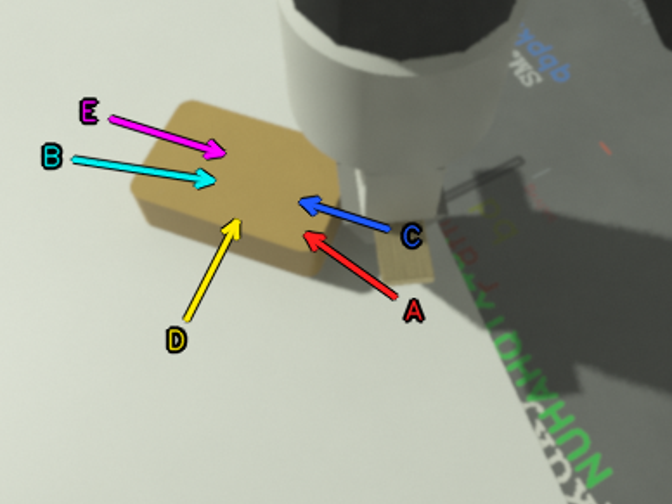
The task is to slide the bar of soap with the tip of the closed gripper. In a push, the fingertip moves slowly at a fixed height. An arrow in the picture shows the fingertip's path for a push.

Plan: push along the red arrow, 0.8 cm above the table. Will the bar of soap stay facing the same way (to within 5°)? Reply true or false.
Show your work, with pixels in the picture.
The push goes from (394, 296) to (307, 235).
In the picture, it goes mostly left.
The center of mass is at (247, 186). Projected to the push's height, it's at (249, 192).
The push's line passes through the center of mass.
Pushing left, through the center of mass, slides it with almost no turn.
Answer: true
